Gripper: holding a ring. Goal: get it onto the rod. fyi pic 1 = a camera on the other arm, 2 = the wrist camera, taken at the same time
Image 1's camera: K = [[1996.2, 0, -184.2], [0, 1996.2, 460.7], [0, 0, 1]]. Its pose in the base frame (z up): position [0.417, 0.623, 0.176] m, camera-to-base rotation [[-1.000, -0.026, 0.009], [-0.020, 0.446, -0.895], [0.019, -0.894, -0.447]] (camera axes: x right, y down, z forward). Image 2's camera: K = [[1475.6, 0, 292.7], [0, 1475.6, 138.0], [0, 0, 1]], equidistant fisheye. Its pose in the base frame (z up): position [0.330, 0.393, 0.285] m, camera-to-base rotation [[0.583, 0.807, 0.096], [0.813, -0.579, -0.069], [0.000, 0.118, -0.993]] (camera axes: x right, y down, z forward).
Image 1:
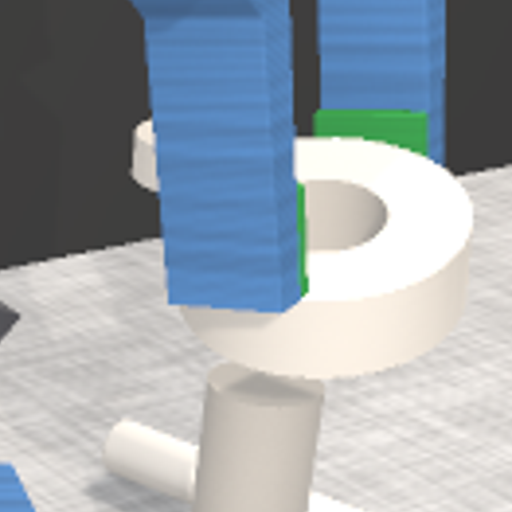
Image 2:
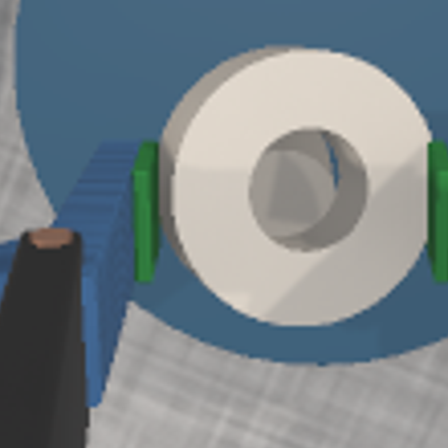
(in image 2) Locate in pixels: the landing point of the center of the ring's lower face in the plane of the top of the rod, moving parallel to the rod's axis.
[283, 163]
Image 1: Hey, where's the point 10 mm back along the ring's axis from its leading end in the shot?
[321, 230]
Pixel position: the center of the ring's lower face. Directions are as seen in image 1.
[320, 292]
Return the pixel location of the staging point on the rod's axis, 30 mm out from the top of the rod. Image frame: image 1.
[293, 174]
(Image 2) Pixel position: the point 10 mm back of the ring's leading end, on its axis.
[304, 187]
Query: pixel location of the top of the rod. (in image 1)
[265, 382]
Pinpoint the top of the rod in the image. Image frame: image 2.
[284, 202]
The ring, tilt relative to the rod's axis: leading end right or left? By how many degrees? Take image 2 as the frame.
left, 17 degrees
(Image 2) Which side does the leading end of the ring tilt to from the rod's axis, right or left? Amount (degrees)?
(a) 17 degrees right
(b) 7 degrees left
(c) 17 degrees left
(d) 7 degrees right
c
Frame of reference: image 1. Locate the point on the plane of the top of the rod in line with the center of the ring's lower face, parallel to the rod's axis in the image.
[305, 393]
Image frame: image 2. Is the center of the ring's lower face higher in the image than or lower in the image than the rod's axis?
higher
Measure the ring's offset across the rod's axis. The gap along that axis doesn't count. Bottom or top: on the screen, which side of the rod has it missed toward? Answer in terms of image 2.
top
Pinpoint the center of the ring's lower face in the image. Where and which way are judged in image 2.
[283, 178]
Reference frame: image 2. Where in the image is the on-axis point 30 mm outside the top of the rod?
[282, 239]
